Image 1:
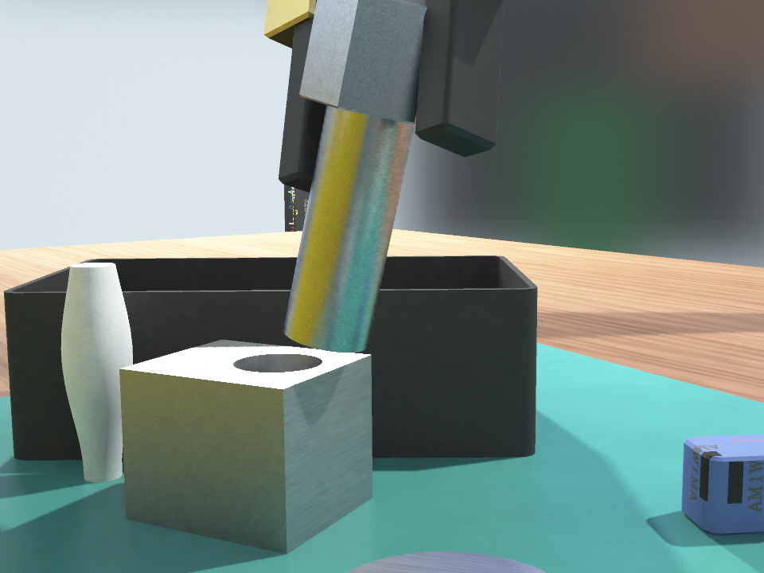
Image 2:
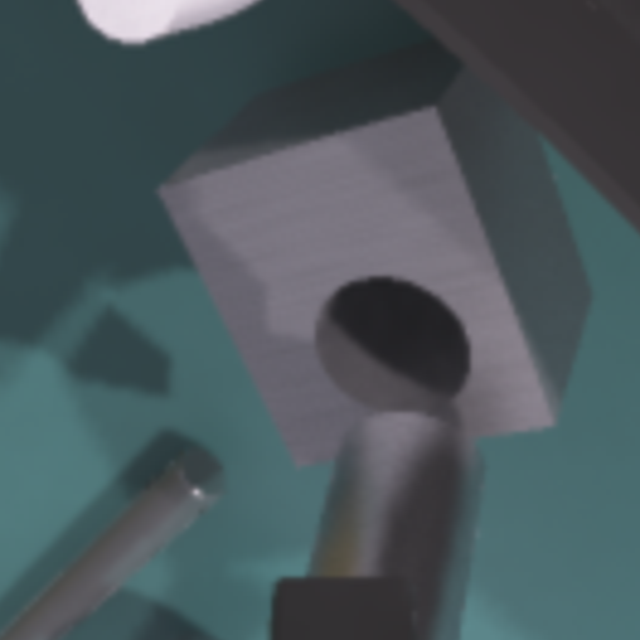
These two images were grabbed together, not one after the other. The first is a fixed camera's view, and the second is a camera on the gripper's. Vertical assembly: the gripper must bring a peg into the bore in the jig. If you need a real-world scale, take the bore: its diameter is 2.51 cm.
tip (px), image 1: x=325, y=337
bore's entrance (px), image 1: x=277, y=362
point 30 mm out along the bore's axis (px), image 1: x=275, y=256
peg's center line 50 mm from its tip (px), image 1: x=362, y=157
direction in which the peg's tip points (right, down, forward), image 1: [-0.20, 0.95, 0.23]
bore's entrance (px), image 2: x=391, y=348
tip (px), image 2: x=411, y=463
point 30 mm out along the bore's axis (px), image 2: x=332, y=461
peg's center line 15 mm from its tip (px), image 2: x=395, y=539
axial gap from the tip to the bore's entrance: 8.5 mm
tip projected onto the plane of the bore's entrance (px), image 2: x=425, y=432
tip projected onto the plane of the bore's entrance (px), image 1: x=326, y=368
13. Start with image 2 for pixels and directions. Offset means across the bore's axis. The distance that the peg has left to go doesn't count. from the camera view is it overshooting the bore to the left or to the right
to the right
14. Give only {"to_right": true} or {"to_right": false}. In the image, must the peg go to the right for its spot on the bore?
{"to_right": false}
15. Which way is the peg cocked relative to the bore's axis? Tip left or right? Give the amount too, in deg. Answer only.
left, 9.7°
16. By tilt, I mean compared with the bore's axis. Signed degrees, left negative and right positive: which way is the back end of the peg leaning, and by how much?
+9.7°
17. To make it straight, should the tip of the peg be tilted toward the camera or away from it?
The tip should be tilted 9.3° away from the camera.
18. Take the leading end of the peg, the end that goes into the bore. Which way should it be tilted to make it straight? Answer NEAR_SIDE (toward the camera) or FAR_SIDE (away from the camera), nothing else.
FAR_SIDE
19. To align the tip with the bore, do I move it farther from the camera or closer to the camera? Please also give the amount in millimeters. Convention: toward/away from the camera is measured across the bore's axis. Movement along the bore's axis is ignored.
closer, 12.1 mm
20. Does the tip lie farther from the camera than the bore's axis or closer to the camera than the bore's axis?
farther
